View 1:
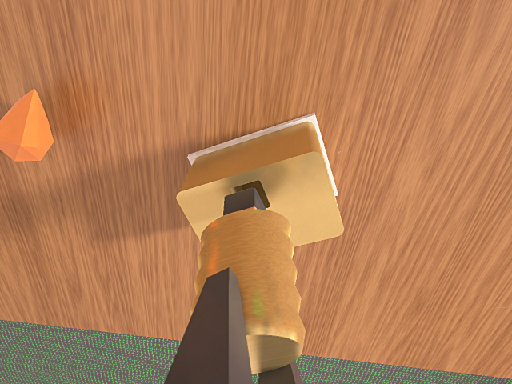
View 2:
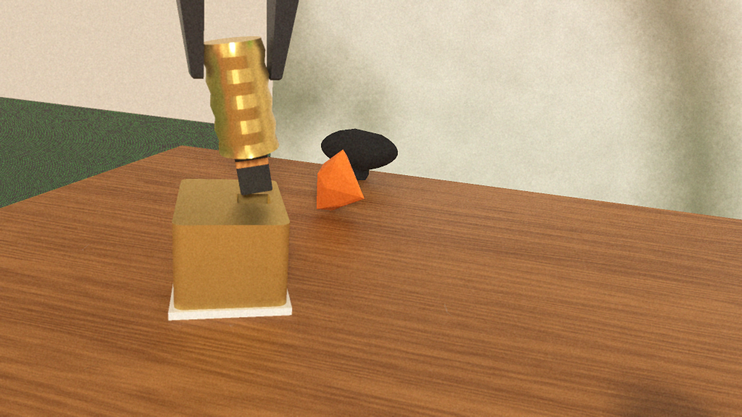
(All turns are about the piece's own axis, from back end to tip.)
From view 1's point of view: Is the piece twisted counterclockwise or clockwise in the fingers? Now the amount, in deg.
9° clockwise
